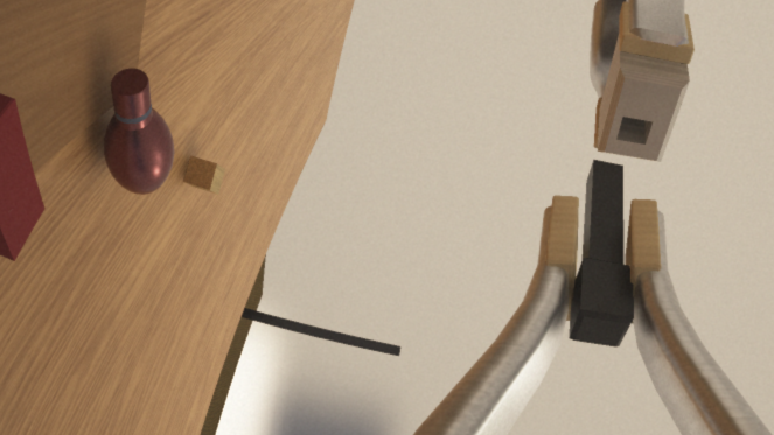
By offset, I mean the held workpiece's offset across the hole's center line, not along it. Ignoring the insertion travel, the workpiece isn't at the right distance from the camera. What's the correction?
Move it farther from the camera.
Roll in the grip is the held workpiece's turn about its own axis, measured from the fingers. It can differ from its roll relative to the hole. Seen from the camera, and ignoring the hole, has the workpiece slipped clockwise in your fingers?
Yes
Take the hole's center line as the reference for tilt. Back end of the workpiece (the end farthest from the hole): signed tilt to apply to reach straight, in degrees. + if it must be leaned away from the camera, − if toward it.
3°
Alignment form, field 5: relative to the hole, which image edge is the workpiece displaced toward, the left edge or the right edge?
Left edge
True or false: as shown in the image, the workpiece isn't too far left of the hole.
False
